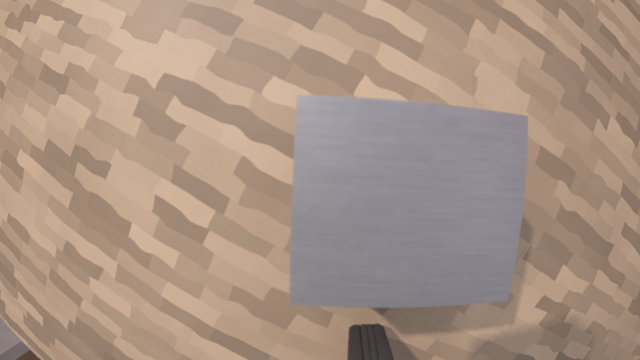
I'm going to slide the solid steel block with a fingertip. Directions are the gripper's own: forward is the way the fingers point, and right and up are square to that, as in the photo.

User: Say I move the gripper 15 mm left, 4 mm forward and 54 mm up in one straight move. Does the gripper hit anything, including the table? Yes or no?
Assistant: Yes

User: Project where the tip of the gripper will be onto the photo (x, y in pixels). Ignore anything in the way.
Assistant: (332, 206)

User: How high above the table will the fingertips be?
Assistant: 16 mm

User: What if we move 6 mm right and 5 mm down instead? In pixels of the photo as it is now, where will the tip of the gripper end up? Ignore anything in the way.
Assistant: (379, 334)

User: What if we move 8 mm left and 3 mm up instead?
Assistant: (347, 323)
